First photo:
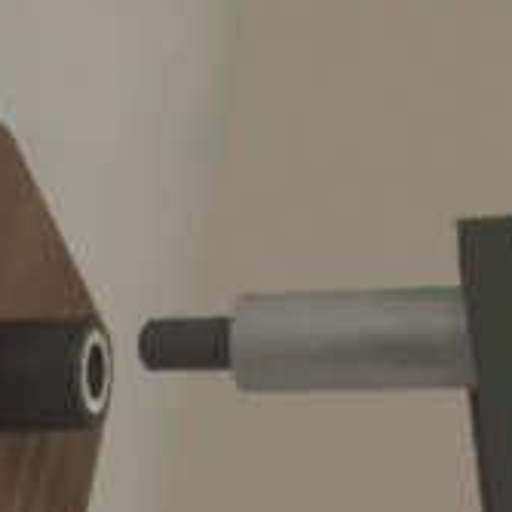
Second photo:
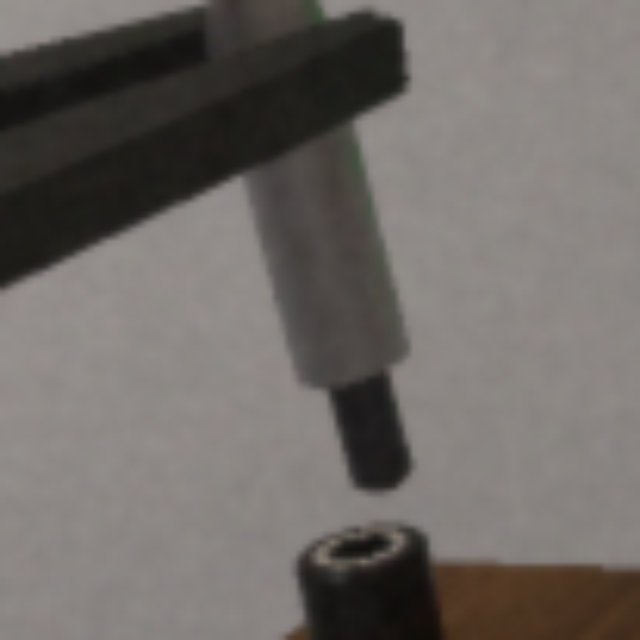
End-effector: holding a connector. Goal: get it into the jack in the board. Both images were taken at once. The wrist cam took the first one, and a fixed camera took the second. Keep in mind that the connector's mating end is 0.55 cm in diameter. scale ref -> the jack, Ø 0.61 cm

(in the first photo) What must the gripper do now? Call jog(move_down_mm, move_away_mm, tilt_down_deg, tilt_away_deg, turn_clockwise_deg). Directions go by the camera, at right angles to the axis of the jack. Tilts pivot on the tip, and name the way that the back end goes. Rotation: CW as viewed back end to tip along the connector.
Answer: jog(2.4, -3.0, -1, 4, 0)
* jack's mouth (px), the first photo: (95, 371)
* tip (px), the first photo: (144, 345)
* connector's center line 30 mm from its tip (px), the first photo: (424, 337)
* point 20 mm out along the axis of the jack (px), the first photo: (284, 362)
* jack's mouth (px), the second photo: (360, 548)
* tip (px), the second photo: (384, 483)
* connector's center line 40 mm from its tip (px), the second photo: (264, 24)
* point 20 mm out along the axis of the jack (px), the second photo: (317, 321)
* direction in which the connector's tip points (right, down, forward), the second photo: [0.28, 0.81, 0.51]
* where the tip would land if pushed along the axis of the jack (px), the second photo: (393, 532)
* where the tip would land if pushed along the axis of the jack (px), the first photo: (105, 347)

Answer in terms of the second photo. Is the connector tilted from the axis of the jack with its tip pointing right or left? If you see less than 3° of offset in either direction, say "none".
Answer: right

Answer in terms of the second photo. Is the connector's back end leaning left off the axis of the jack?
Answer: yes

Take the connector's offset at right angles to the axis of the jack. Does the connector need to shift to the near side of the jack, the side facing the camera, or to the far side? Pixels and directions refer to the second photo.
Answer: near

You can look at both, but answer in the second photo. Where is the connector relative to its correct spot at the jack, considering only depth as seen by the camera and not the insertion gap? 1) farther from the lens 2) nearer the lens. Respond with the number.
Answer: 1
